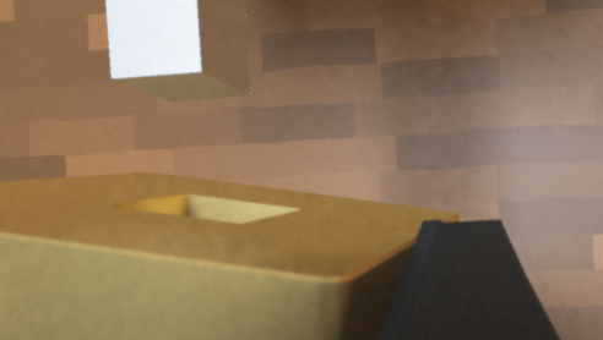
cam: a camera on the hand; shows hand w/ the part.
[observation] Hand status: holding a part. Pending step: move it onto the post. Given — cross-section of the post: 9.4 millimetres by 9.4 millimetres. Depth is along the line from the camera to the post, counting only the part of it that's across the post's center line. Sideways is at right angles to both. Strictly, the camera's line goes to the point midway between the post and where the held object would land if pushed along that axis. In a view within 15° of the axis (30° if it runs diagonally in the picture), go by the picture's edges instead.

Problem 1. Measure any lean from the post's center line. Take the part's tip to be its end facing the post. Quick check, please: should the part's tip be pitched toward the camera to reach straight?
No
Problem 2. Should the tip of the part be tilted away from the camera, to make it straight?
Yes
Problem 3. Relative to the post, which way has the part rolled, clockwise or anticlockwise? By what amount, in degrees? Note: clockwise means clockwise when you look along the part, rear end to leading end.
0 degrees
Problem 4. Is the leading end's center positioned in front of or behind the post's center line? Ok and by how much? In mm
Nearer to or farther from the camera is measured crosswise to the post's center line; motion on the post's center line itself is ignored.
7.6 mm in front
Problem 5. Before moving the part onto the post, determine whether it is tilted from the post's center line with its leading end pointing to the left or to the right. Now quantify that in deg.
4 degrees right
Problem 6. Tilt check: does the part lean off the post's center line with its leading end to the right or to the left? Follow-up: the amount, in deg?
4 degrees right
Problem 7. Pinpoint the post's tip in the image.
[185, 87]
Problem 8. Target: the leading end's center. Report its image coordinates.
[211, 207]
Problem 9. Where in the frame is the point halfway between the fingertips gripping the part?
[229, 269]
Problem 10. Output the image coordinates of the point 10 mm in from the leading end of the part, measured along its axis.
[211, 306]
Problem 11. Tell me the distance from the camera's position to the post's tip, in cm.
8.0 cm
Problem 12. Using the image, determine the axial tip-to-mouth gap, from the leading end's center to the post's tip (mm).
13.3
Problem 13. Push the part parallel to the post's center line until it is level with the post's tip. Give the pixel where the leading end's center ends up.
[202, 68]
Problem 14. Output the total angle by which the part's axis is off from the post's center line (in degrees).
15
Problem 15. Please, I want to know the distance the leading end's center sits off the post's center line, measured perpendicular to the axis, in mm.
7.8
